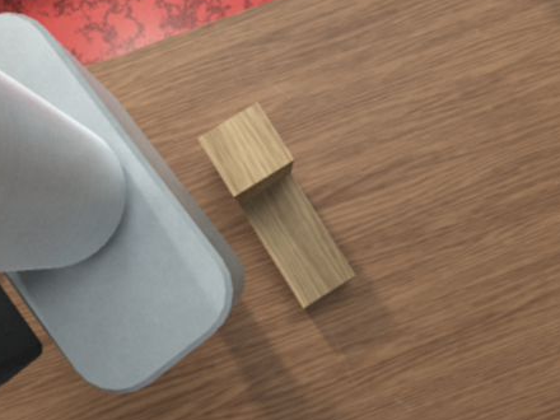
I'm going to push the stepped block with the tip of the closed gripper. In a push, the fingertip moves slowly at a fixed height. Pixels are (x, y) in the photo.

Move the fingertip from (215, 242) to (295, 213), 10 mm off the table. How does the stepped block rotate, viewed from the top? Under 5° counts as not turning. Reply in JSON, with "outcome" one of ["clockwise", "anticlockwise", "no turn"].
{"outcome": "anticlockwise"}
